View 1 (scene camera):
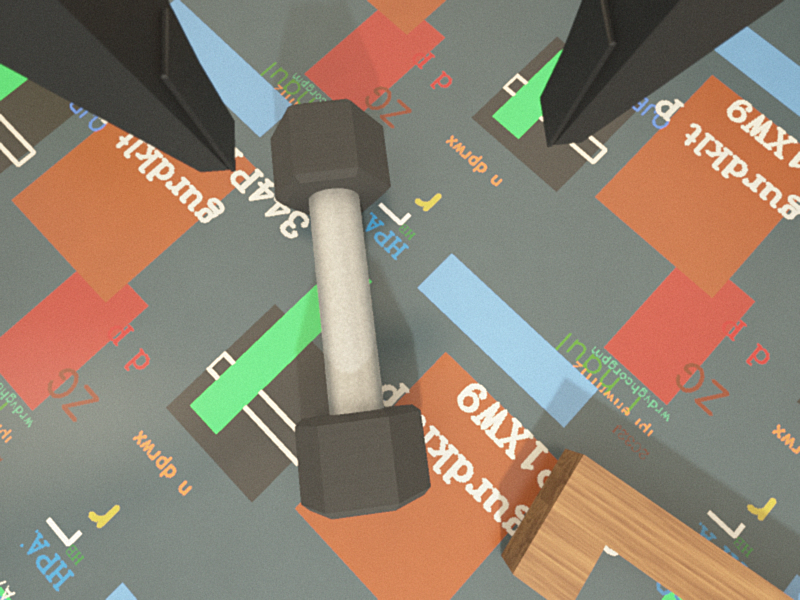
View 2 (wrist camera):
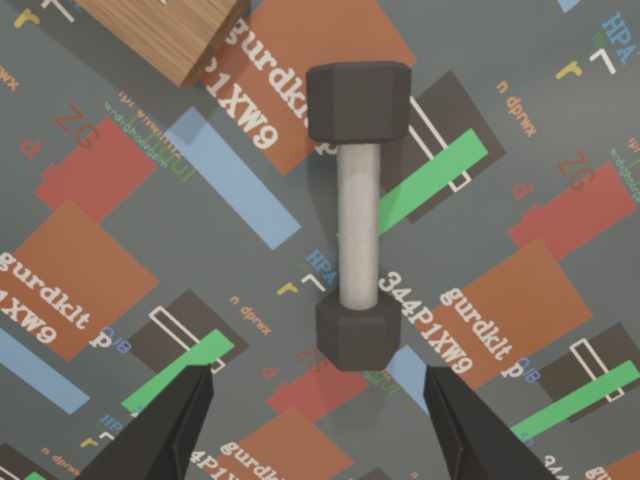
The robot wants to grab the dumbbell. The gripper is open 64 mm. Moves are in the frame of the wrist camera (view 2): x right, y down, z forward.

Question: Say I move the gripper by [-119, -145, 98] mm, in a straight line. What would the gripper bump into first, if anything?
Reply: The L-shaped part

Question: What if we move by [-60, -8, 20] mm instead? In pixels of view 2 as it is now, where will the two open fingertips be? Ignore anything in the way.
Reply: [58, 335] and [239, 336]

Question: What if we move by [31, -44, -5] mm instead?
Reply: [313, 234] and [534, 236]
